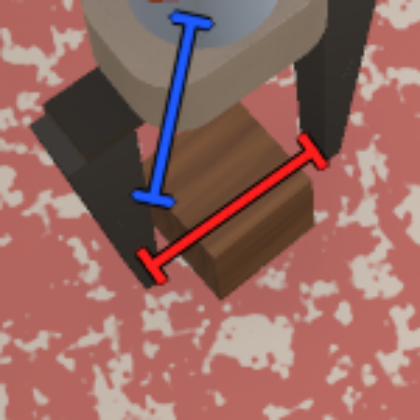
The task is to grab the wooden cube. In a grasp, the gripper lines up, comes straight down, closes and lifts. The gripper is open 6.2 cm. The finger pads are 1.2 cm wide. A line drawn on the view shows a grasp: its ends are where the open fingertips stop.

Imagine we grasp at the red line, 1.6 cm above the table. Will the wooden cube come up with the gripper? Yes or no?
Yes
